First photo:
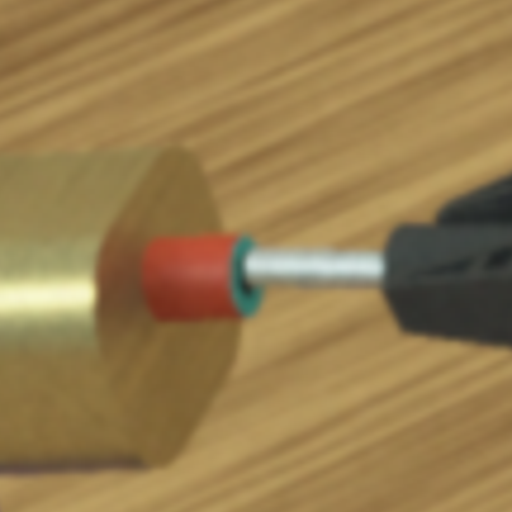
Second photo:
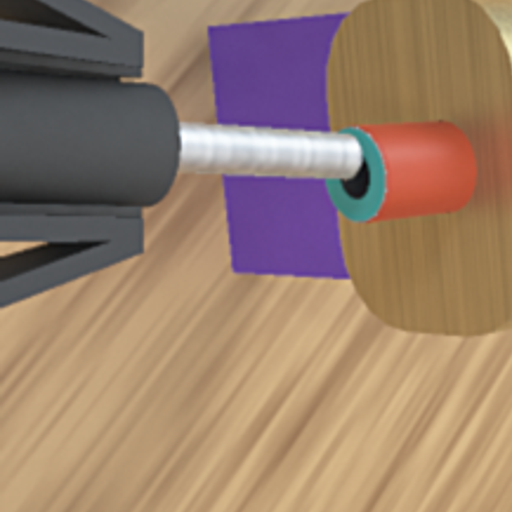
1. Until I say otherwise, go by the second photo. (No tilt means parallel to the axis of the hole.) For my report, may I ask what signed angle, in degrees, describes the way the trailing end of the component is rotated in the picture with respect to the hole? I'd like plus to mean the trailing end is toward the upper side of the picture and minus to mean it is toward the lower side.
+7°

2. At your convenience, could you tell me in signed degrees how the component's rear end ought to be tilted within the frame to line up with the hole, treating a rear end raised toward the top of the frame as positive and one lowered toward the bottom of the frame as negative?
-7°

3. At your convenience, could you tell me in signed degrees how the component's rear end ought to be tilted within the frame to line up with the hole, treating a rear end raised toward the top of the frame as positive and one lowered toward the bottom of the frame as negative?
-7°

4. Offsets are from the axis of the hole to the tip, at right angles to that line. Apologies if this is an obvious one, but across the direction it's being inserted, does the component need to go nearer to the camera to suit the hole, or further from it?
further

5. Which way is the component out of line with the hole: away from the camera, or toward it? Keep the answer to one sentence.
It is out of line toward the camera.

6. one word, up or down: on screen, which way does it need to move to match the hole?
down

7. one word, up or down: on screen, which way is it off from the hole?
up
